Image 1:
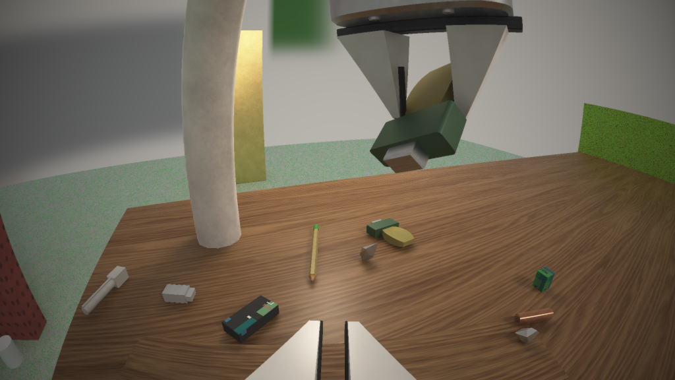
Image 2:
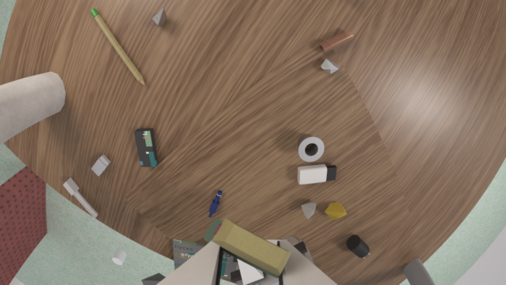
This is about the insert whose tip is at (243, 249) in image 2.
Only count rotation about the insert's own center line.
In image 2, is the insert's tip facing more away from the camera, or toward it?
Away
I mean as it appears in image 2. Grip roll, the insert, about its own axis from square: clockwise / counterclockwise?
Clockwise
